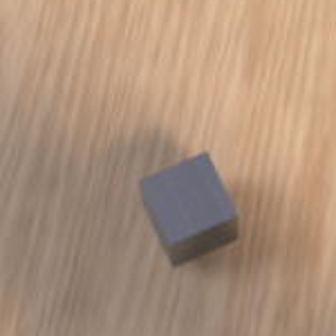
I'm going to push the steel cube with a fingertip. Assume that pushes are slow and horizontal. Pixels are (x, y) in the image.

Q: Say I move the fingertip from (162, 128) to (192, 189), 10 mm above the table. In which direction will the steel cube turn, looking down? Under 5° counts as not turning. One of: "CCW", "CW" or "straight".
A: CW
